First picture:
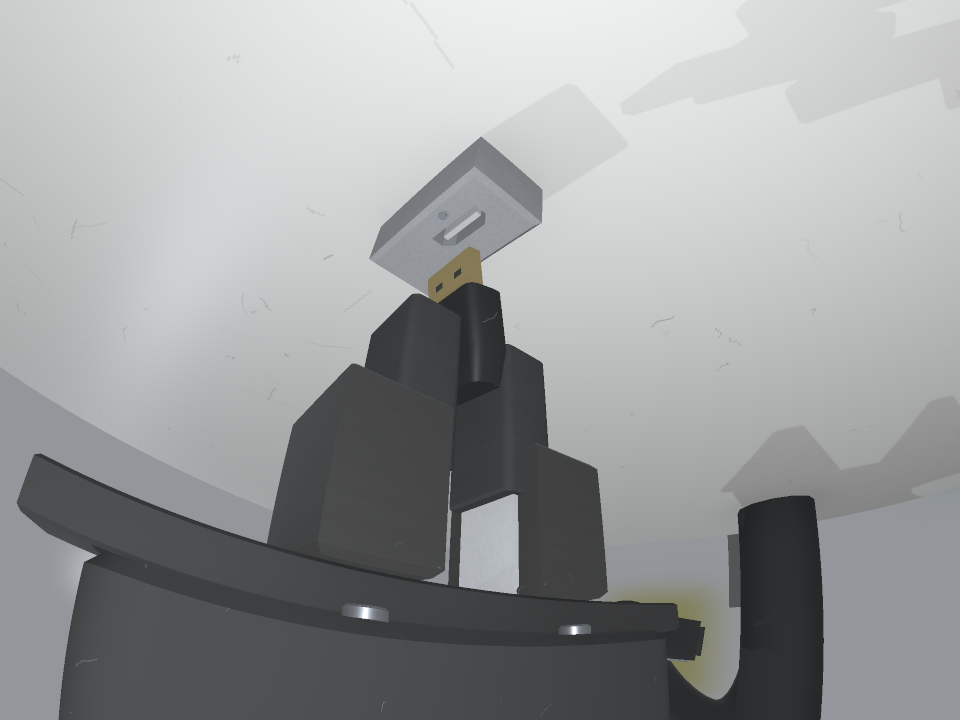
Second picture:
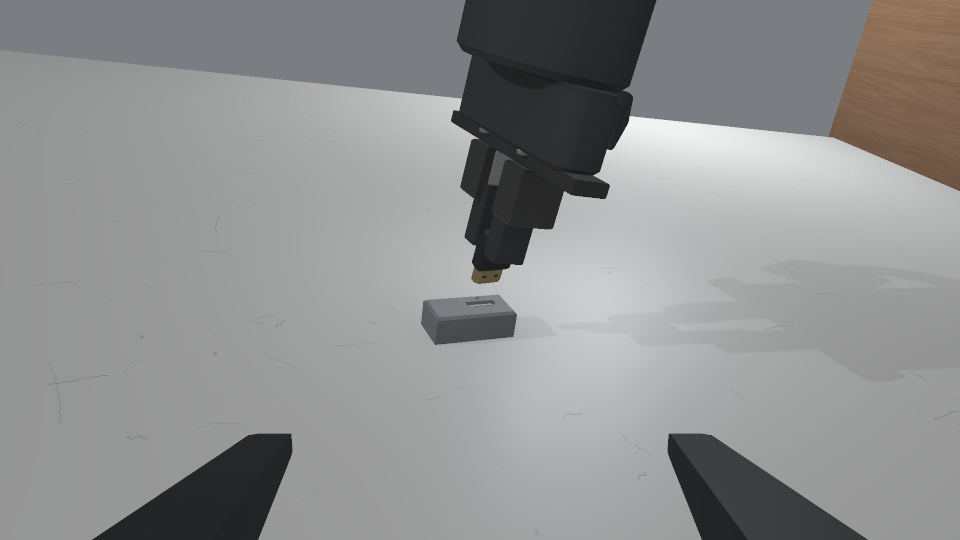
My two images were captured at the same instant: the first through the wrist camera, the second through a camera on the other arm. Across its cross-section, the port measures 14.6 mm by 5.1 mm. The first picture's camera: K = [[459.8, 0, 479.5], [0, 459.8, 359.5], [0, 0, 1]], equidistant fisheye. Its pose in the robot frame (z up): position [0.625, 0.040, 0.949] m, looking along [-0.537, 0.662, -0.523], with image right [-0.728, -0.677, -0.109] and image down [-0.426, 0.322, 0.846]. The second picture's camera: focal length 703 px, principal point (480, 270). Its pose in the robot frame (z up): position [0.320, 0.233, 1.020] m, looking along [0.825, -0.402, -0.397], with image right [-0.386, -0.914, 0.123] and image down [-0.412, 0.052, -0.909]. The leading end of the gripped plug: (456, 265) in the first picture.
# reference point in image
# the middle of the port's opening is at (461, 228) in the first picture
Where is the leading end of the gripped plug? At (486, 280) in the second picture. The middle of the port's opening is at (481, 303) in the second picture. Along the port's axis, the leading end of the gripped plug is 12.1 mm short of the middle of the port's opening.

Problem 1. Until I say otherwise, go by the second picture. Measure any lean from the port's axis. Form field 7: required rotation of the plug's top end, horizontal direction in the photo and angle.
Left, 6.5°

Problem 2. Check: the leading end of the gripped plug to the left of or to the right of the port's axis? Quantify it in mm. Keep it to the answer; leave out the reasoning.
0.9 mm right

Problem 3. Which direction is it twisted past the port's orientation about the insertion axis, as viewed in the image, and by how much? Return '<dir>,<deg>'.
counterclockwise,3.4

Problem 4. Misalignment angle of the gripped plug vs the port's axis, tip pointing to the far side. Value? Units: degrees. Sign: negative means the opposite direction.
+13.1

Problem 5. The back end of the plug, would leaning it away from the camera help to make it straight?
Yes
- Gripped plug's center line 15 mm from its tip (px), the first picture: (460, 332)
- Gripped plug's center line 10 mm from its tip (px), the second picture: (491, 263)
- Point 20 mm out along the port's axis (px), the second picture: (486, 264)
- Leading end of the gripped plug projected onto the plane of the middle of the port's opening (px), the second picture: (483, 303)
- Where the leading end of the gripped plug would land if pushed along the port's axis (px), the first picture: (464, 226)
